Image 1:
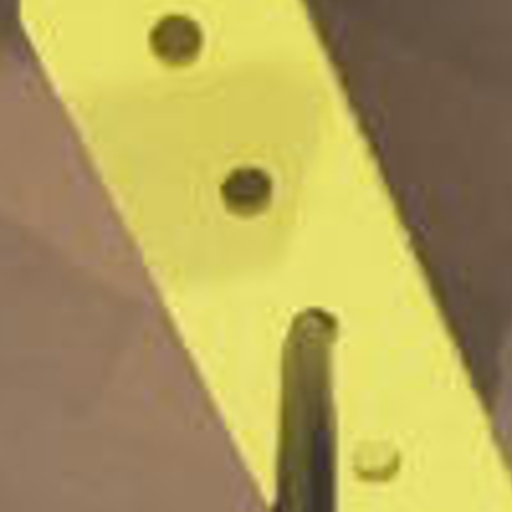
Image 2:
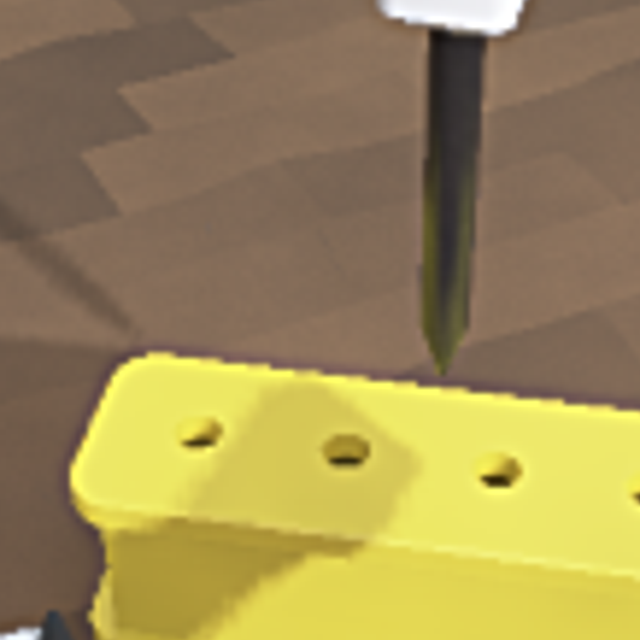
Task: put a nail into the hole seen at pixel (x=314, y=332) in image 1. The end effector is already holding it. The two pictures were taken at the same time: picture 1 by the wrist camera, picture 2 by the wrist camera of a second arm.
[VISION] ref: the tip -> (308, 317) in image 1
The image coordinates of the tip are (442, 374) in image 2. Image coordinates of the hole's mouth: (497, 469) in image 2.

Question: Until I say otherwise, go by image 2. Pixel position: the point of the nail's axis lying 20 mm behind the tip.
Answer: (449, 221)

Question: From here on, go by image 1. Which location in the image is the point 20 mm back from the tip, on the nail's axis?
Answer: (306, 423)

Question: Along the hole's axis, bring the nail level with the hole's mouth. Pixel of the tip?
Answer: (298, 272)

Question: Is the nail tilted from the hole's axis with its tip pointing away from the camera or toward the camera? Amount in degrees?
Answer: 1° toward

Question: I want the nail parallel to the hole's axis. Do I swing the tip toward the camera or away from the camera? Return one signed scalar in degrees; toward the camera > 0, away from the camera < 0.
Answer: -1

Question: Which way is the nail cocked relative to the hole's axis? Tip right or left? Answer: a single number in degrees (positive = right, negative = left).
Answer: 6

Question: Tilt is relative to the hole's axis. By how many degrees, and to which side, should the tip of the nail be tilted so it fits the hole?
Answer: 6° to the left

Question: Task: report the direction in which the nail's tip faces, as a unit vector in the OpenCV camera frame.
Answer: [0.01, -0.41, 0.91]

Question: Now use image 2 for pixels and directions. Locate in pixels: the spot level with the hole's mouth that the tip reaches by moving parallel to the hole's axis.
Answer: (437, 454)

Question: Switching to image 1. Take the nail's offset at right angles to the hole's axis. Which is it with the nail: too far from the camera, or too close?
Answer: Too close to the camera, 6.4 mm.

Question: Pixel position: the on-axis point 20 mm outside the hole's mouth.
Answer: (334, 423)
